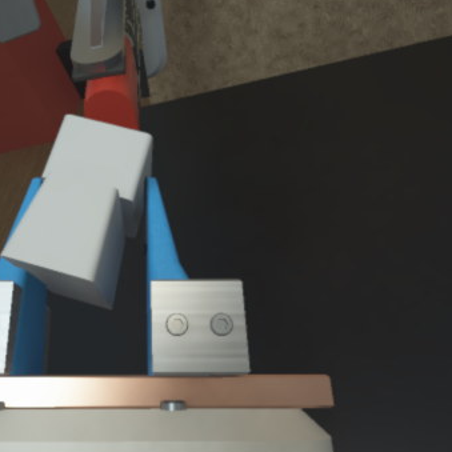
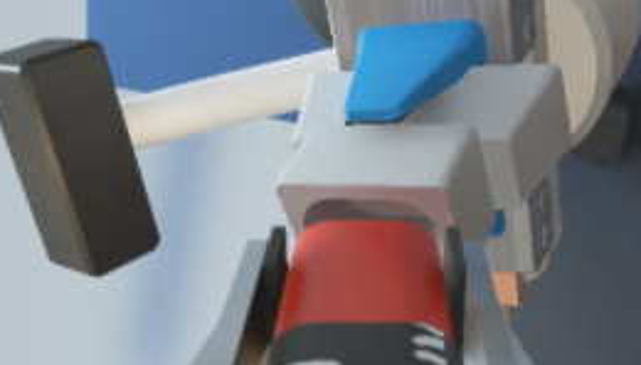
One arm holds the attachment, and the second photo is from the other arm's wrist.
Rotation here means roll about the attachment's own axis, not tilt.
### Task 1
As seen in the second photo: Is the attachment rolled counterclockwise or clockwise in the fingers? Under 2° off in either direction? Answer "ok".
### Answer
ok

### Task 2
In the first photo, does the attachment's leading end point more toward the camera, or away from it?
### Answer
Away
